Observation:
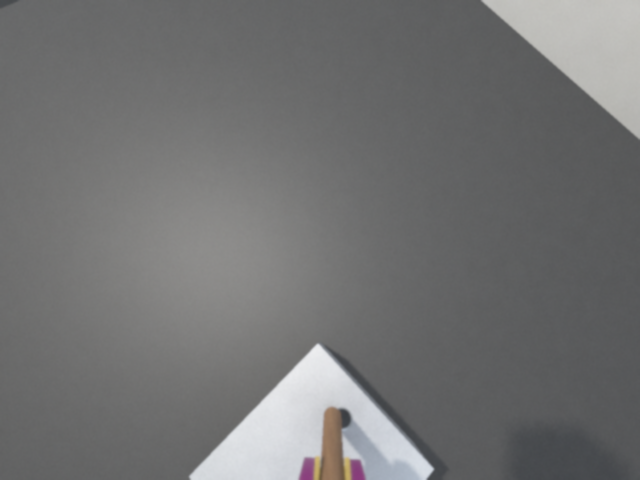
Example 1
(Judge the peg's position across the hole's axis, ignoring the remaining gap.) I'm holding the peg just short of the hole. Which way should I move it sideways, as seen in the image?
Right.
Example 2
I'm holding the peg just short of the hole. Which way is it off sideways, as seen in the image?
Left.
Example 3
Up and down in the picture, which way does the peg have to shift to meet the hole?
Down
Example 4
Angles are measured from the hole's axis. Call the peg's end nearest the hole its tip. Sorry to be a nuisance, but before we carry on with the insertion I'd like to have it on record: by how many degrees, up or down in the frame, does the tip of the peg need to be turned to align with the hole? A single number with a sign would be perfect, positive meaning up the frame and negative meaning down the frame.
-10°
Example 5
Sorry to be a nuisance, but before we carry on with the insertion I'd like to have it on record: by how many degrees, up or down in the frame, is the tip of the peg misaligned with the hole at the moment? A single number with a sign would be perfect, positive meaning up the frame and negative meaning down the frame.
+10°
